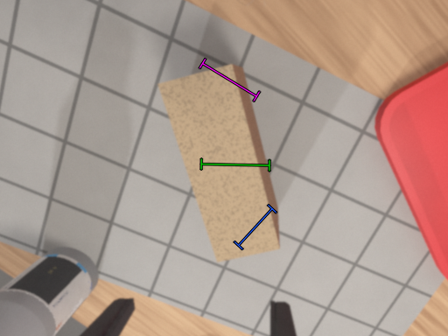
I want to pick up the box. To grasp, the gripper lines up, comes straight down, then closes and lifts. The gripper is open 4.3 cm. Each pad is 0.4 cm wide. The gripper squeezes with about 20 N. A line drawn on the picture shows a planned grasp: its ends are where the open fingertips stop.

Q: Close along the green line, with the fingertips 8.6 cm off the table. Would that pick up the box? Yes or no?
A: No
